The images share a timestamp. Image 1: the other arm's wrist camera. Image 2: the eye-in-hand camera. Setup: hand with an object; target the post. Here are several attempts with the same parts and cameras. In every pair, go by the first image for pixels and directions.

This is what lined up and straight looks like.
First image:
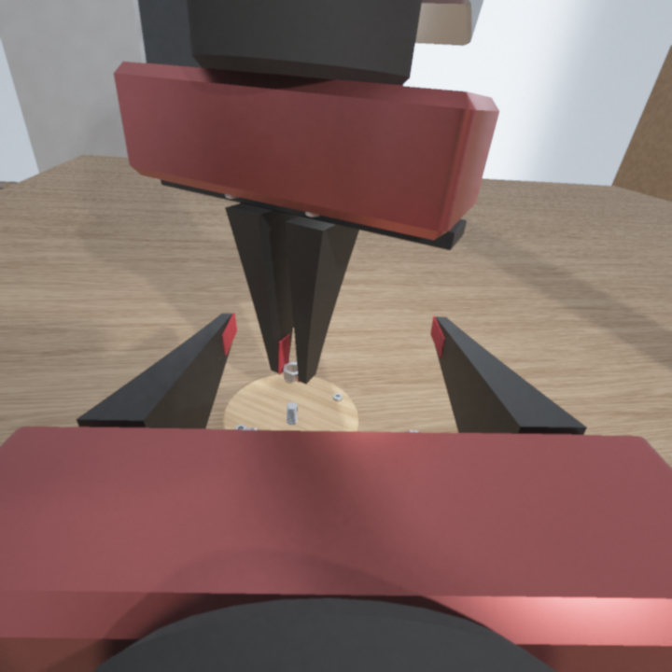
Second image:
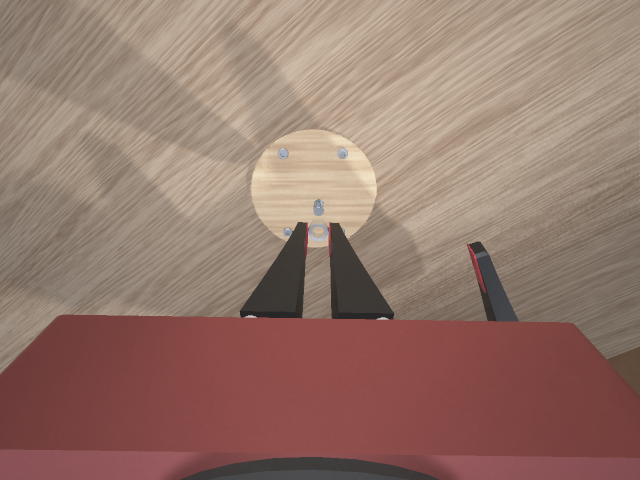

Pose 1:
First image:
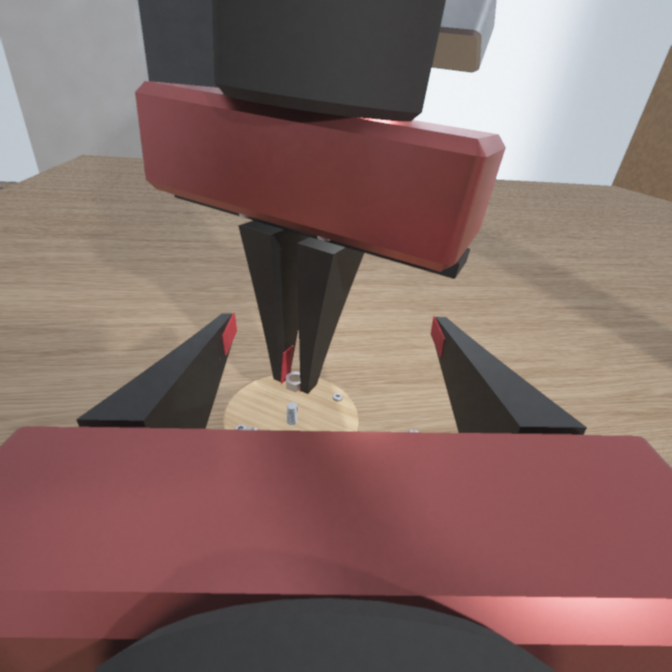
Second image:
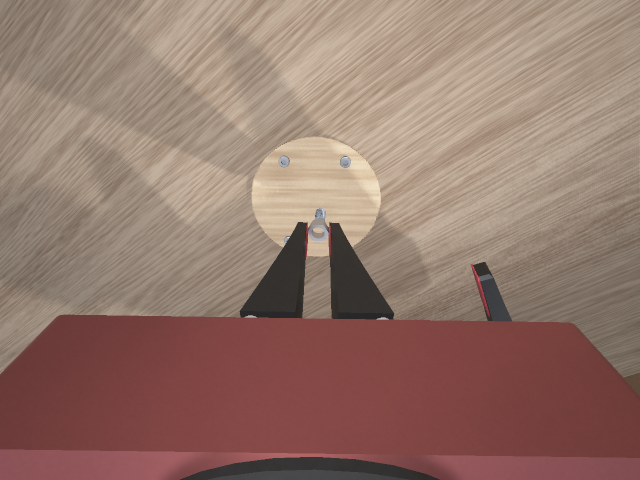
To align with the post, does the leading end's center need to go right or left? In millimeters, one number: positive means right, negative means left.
-1

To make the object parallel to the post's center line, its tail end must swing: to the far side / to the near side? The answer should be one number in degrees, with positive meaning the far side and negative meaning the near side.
1.8

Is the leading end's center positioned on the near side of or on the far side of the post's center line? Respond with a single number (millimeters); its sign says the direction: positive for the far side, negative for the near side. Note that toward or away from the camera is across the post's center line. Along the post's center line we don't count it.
2

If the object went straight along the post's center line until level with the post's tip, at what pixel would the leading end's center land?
(294,402)

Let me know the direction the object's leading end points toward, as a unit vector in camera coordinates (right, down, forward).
[-0.05, 0.83, 0.55]

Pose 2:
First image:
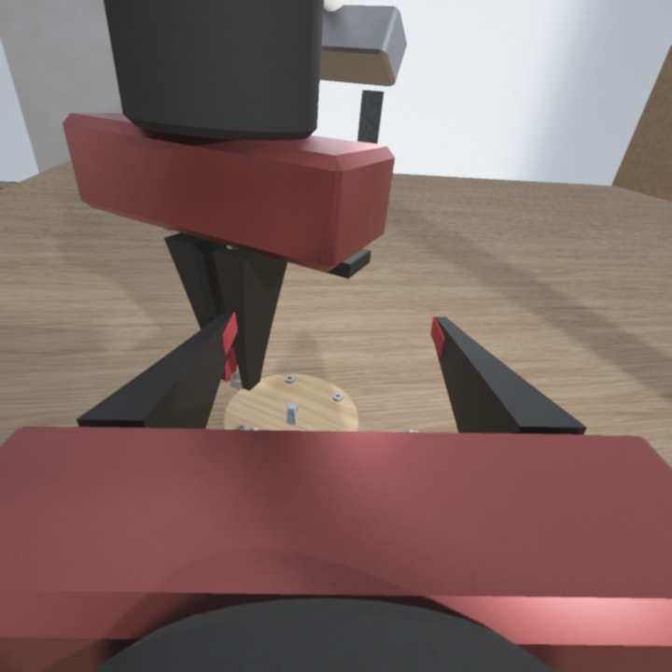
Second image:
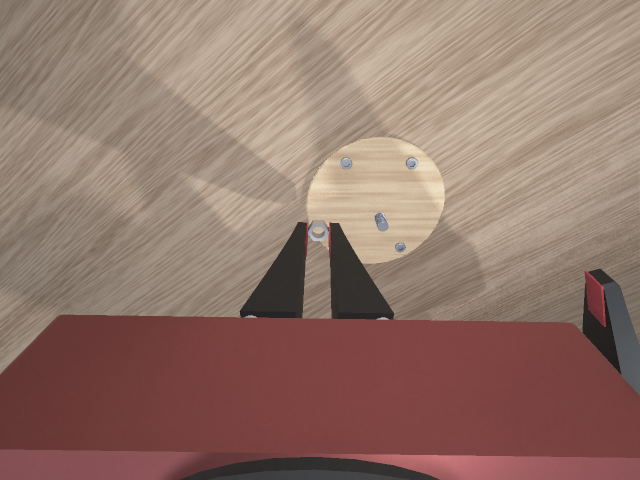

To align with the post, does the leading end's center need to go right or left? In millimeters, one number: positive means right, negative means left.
28

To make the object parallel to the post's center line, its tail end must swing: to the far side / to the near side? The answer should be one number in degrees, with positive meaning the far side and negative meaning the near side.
0.0

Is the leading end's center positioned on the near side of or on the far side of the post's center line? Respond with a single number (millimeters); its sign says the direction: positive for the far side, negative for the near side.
19

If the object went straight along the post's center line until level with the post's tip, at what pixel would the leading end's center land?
(239,384)

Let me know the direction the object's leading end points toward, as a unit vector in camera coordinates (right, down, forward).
[-0.08, 0.85, 0.52]

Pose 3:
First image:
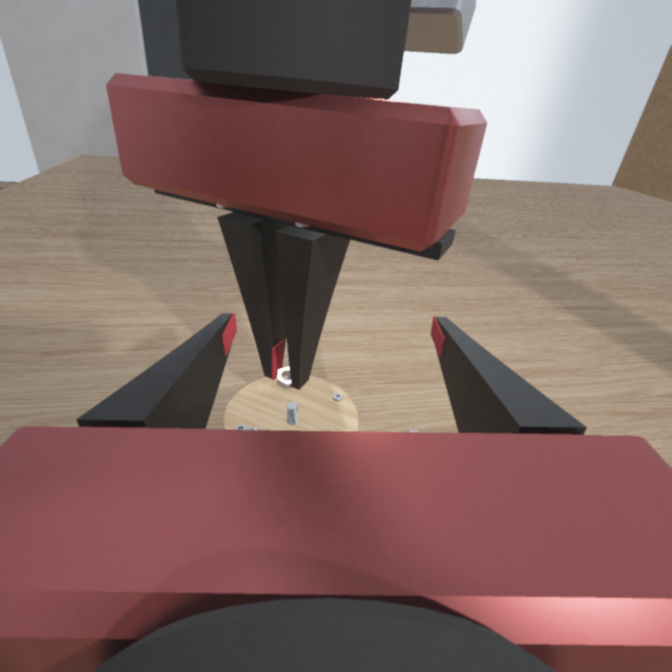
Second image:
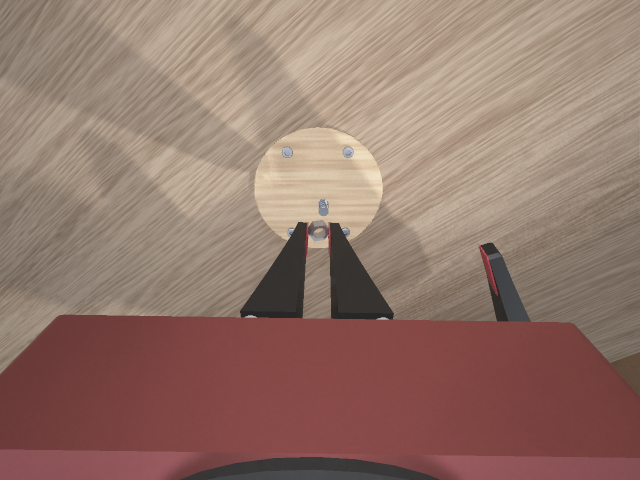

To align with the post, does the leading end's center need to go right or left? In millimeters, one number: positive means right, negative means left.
4

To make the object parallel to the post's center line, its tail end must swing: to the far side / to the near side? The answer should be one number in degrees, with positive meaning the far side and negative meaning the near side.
15.2

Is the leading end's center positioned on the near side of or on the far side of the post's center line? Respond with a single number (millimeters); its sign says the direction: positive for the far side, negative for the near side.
0

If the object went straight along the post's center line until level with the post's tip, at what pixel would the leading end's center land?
(285,405)

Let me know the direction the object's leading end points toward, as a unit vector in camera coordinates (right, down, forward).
[-0.21, 0.67, 0.71]
